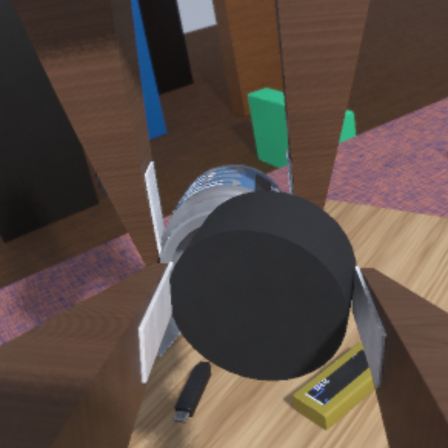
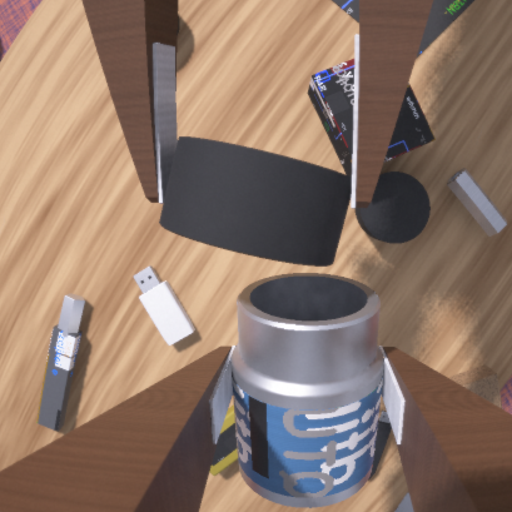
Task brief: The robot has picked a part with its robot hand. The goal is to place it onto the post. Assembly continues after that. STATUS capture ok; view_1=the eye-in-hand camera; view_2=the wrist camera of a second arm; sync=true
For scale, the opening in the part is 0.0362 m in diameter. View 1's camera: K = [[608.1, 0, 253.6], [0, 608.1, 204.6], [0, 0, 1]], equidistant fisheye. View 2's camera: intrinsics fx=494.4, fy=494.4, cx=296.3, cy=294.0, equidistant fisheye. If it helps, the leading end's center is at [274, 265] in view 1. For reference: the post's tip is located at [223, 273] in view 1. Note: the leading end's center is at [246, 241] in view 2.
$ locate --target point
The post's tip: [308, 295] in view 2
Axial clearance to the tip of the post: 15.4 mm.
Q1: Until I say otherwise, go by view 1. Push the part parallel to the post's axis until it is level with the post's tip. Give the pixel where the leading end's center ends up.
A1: [273, 245]
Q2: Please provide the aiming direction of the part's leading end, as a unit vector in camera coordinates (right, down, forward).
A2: [0.24, -0.43, 0.87]
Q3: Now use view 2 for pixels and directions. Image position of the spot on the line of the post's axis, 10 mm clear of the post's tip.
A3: [309, 256]
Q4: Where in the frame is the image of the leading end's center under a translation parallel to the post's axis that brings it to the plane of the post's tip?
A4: [248, 306]
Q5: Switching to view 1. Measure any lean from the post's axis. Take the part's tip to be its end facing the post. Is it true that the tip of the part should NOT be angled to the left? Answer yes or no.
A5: no
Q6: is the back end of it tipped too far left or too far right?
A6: left
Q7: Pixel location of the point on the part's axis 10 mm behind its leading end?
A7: [264, 288]
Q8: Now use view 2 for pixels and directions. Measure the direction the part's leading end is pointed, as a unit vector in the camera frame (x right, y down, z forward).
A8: [-0.25, 0.95, 0.20]
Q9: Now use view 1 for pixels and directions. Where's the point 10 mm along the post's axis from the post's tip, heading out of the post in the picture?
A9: [221, 287]
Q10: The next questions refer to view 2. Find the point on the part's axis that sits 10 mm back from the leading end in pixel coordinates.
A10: [257, 197]
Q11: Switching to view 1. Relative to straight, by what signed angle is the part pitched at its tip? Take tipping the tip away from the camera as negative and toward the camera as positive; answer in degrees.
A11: +13°
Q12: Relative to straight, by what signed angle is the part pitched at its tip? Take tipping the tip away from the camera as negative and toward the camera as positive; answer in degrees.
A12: +13°
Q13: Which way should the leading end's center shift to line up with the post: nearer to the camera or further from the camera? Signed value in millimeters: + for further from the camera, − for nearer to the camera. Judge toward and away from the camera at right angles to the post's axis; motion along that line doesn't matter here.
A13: 9.3
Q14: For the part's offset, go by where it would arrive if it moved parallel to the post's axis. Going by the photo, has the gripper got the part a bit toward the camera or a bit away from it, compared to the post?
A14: A bit toward the camera, 9.3 mm.
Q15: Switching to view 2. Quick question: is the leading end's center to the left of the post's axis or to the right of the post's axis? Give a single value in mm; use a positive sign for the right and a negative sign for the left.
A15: -14.3
